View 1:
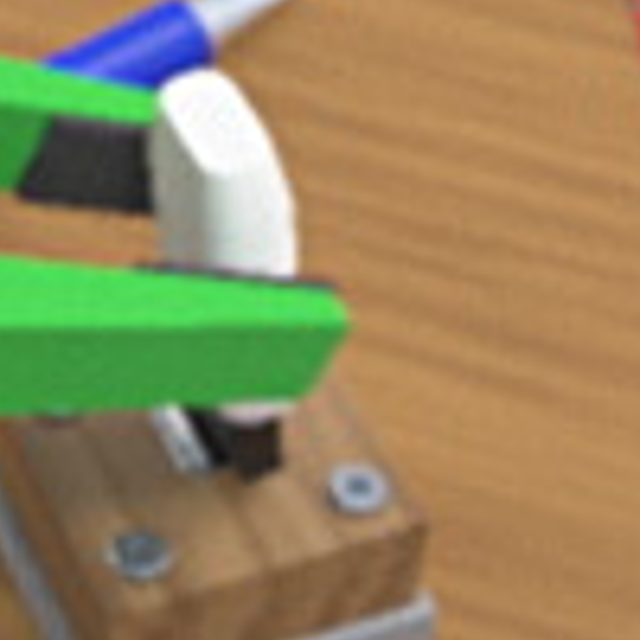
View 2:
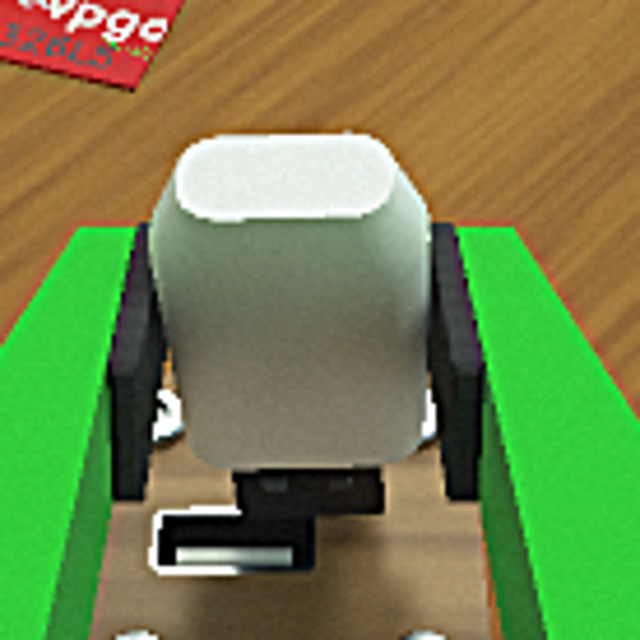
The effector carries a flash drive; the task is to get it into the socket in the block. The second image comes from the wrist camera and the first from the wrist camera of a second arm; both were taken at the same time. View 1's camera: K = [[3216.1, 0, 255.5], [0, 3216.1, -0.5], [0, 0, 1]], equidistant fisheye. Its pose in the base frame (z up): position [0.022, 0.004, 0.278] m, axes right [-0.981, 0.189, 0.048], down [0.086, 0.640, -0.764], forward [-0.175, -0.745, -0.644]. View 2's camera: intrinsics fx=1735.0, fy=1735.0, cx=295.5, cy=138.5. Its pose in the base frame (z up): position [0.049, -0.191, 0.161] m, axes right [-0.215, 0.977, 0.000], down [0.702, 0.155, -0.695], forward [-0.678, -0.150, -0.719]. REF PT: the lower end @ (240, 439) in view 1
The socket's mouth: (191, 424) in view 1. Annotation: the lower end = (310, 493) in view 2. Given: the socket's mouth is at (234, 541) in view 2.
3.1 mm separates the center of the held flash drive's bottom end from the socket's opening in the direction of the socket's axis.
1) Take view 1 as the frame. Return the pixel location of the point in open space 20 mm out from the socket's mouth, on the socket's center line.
(198, 286)

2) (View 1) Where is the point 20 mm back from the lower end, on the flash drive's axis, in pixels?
(229, 299)

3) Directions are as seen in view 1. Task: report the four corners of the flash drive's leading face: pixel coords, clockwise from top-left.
(197, 407), (238, 393), (285, 472), (243, 487)

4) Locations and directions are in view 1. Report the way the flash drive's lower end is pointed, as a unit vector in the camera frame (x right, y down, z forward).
[0.05, 0.77, 0.64]

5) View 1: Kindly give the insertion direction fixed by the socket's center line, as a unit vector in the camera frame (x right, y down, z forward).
[-0.05, 0.76, 0.64]

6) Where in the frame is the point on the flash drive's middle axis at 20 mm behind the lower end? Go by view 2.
(300, 366)

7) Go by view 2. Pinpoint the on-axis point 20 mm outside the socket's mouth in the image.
(227, 399)

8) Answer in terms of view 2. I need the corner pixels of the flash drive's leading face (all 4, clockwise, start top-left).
(239, 470), (382, 467), (384, 516), (238, 519)

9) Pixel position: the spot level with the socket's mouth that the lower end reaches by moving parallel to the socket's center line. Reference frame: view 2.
(310, 513)

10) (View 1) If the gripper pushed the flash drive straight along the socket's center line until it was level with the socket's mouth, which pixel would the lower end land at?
(239, 460)

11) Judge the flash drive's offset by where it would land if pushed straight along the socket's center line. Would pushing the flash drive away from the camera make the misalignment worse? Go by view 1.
No

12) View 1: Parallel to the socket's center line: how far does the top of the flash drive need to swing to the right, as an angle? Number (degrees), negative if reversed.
6

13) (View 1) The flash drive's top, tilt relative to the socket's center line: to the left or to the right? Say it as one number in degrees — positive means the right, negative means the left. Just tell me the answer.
-6

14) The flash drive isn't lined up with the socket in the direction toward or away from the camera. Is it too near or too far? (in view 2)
Too far

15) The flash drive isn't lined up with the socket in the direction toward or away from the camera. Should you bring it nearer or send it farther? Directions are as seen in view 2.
Nearer

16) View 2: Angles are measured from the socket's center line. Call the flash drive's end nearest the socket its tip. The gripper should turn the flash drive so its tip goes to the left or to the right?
So the tip goes to the left.

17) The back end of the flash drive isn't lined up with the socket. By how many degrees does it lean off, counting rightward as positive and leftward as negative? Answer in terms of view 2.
-3°
